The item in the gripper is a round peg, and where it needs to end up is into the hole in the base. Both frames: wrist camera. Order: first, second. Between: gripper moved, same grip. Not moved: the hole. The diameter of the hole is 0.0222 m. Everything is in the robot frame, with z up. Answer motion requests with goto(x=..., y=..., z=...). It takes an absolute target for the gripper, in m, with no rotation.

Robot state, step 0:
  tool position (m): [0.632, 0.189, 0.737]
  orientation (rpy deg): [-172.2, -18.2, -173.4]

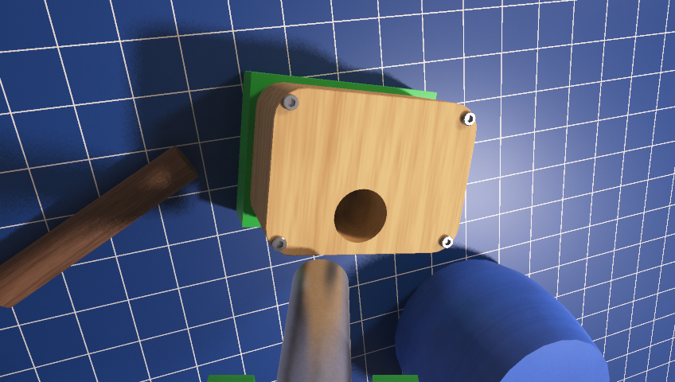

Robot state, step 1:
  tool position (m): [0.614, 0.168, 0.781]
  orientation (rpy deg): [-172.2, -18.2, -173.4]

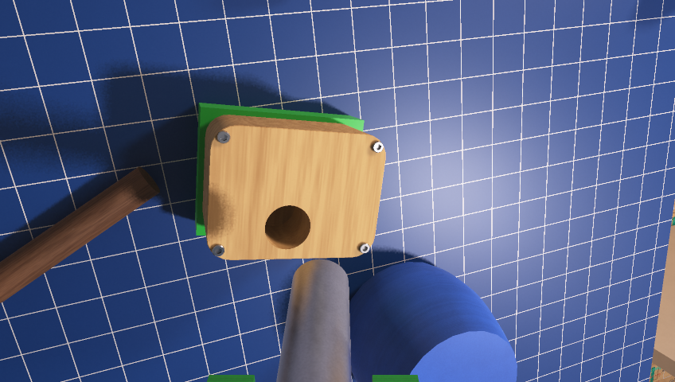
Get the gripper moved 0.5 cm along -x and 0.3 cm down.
goto(x=0.609, y=0.168, z=0.778)
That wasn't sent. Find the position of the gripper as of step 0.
[0.632, 0.189, 0.737]
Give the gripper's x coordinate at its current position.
0.614
